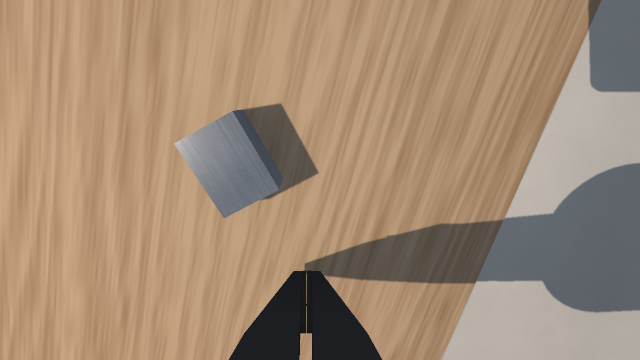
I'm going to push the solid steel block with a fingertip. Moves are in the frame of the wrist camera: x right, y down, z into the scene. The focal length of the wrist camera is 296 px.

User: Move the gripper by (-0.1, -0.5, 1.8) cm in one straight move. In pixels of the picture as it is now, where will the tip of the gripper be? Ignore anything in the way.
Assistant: (307, 255)

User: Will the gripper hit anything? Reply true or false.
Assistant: true

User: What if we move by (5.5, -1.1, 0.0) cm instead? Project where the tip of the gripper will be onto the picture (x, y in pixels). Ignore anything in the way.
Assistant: (417, 252)
